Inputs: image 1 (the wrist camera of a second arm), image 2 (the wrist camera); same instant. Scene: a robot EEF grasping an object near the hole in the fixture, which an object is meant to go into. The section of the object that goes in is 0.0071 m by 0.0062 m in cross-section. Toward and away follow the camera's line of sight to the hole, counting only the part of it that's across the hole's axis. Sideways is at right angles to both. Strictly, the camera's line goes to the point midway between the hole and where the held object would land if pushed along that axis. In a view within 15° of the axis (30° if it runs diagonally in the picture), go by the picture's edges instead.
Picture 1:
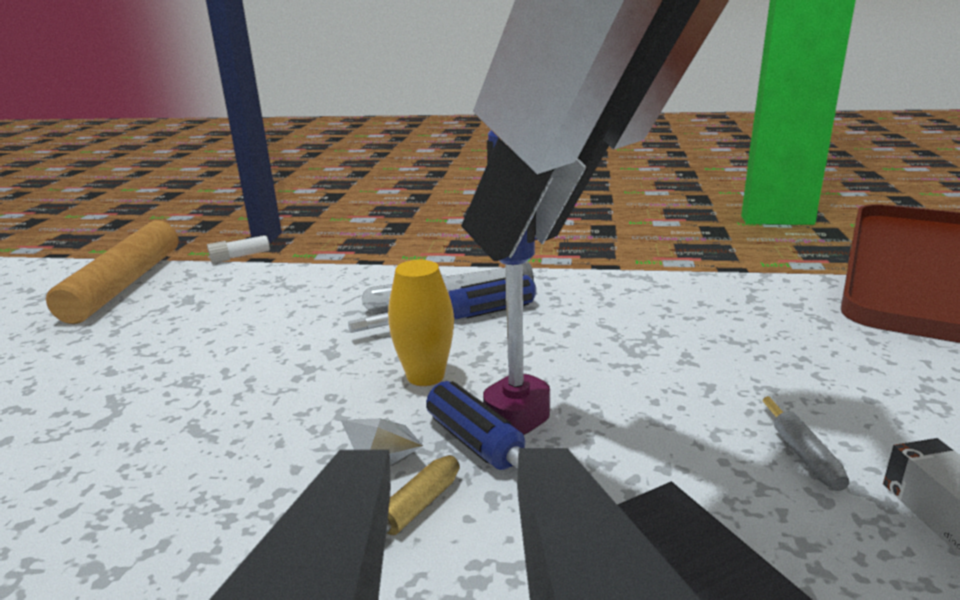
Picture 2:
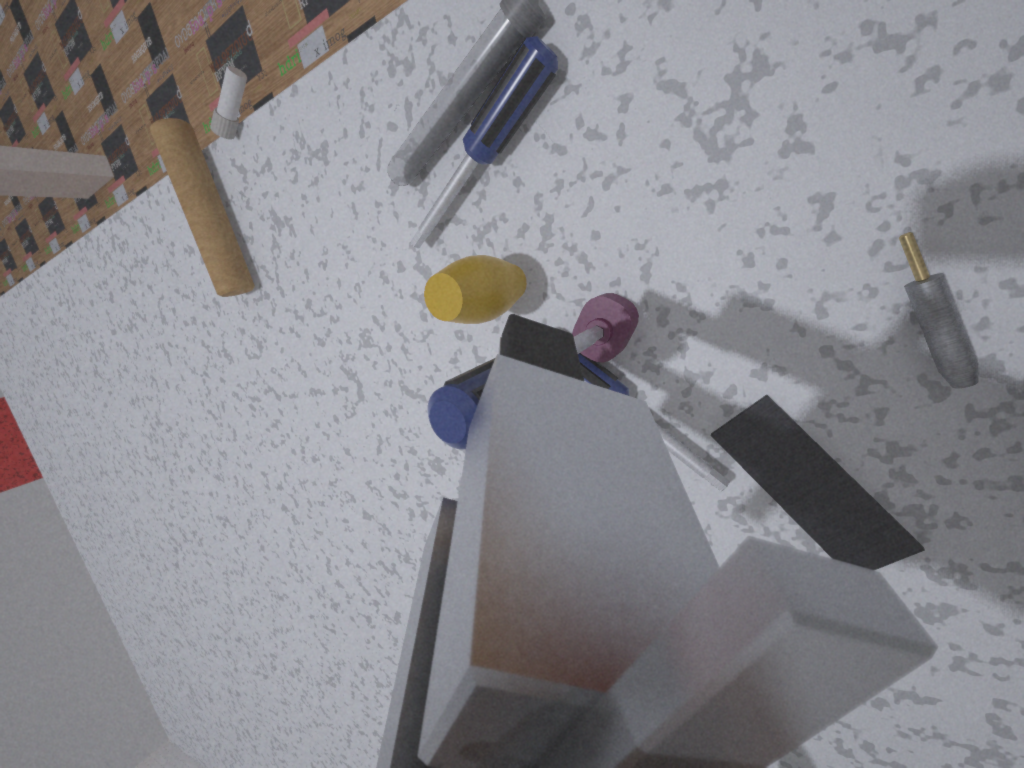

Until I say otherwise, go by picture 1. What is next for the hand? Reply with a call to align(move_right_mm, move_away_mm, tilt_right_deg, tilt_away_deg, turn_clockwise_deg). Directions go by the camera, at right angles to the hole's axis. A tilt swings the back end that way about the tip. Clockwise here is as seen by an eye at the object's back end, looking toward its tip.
align(0.0, 0.0, 0, 0, 0)
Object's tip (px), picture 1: (516,382)
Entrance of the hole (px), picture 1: (516,383)
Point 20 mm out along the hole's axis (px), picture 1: (515,345)
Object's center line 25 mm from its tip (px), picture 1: (515,334)
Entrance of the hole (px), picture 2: (597,332)
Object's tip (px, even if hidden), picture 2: (596,332)
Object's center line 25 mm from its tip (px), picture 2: (577,344)
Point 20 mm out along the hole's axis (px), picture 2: (581,341)
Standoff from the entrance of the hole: 0 mm
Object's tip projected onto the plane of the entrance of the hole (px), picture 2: (597,332)
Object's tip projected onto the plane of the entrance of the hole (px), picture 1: (516,383)
